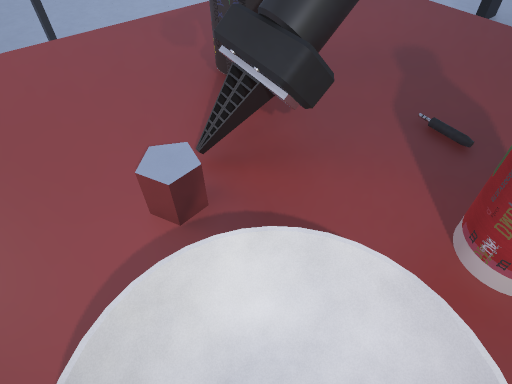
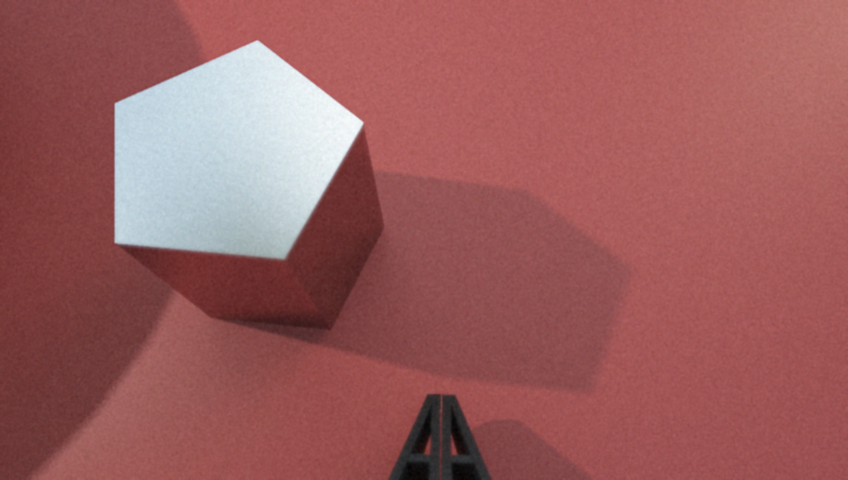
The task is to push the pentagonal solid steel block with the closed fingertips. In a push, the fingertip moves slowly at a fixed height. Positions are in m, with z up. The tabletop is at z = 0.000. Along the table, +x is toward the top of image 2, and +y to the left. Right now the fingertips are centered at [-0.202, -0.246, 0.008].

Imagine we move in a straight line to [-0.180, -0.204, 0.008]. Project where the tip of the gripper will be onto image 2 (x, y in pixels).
[236, 295]

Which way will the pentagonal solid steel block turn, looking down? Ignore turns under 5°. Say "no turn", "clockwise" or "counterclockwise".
clockwise
